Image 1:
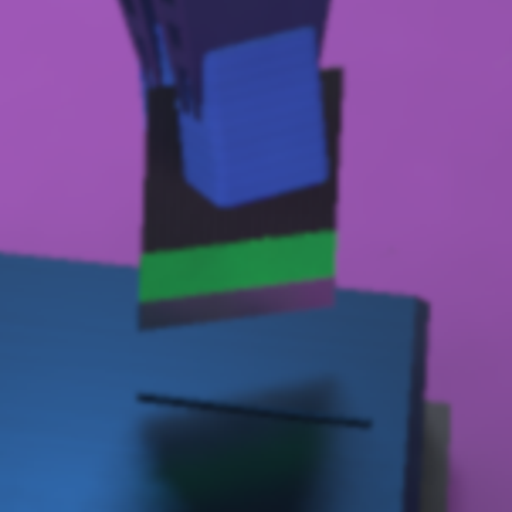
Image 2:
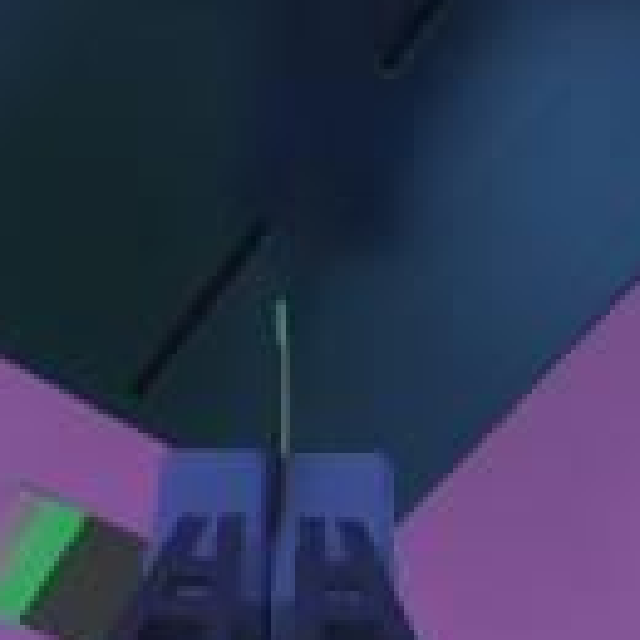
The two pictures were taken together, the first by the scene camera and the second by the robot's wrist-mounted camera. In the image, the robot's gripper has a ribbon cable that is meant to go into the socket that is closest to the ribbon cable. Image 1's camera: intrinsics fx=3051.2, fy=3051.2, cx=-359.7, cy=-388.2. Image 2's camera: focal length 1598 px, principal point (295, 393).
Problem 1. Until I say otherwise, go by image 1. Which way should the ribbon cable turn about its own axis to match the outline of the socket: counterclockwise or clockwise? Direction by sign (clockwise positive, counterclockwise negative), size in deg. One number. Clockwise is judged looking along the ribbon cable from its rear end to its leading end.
32.3
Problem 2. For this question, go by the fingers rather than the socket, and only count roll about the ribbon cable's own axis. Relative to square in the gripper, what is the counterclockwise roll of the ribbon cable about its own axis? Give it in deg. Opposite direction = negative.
0.0
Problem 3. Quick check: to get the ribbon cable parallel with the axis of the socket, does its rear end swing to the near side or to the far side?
near side
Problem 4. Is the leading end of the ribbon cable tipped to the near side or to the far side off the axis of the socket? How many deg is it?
4.8° to the near side
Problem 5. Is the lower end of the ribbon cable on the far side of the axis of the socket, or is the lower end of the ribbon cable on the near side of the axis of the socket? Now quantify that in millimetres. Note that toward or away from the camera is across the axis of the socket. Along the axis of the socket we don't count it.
9.9 mm to the far side
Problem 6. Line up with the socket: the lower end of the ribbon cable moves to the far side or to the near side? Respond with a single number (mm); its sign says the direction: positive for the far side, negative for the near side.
-9.9
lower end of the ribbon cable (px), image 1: (236, 317)
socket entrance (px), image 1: (253, 410)
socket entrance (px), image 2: (198, 314)
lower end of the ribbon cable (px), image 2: (283, 379)
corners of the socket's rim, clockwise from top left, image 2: (258, 220), (273, 229), (143, 399), (129, 391)
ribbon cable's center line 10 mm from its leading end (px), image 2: (280, 445)
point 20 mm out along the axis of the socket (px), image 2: (168, 434)
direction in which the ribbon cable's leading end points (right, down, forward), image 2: [0.03, -0.66, 0.75]
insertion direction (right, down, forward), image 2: [0.10, -0.62, 0.78]
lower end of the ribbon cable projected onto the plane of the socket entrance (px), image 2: (289, 339)
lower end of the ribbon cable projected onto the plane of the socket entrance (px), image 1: (234, 367)
